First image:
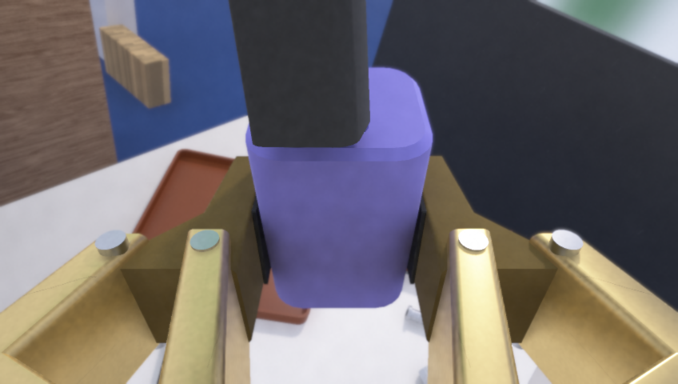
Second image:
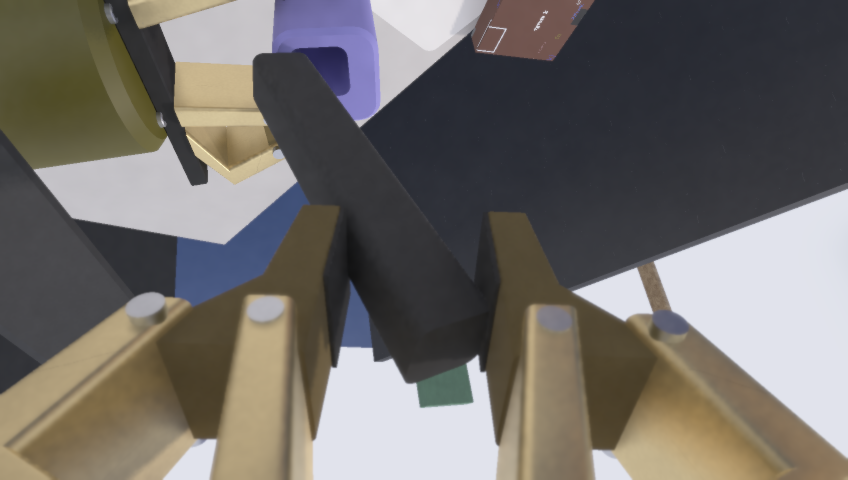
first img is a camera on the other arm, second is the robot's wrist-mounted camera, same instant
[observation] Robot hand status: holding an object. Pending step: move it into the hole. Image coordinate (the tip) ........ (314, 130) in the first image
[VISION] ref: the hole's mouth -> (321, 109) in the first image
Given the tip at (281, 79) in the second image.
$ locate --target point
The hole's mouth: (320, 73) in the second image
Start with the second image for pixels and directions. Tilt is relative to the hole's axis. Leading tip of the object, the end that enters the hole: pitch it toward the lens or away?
Toward the lens
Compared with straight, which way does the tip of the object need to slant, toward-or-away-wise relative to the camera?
Toward the camera
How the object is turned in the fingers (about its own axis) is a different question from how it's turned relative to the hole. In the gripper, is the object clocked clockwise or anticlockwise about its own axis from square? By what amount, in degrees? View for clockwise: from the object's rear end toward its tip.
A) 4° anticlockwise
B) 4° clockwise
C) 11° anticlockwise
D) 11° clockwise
D
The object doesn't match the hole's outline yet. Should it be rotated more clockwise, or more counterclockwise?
It should be rotated more counterclockwise.
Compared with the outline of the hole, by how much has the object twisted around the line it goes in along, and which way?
Clockwise, 12°.
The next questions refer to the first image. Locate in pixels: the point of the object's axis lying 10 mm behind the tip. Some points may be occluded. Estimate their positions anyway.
(307, 59)
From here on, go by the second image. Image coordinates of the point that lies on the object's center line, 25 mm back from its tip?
(311, 128)
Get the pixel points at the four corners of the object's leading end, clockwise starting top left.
(251, 53), (309, 52), (307, 103), (253, 106)
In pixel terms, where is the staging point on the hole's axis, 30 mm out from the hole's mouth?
(323, 144)
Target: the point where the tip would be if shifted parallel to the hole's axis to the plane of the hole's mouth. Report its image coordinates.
(281, 73)
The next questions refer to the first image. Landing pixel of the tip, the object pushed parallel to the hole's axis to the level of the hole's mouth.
(315, 147)
